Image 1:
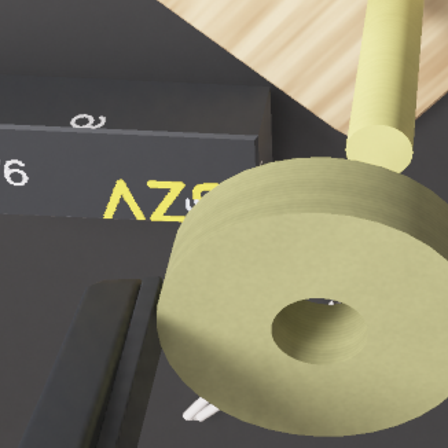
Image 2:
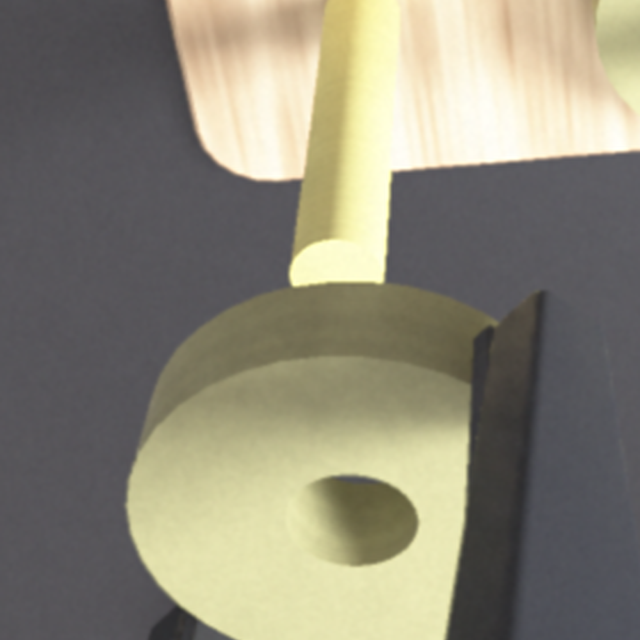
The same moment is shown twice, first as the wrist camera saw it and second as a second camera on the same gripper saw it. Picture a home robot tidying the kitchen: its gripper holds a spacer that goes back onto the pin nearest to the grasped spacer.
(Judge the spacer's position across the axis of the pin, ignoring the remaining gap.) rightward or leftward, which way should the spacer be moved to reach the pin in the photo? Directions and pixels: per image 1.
rightward

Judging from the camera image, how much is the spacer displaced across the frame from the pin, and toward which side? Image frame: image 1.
4.9 mm toward the left

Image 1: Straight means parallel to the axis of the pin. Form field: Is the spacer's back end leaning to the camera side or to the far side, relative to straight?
The back end leans 2° to the far side.

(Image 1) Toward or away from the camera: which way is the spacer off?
Toward the camera
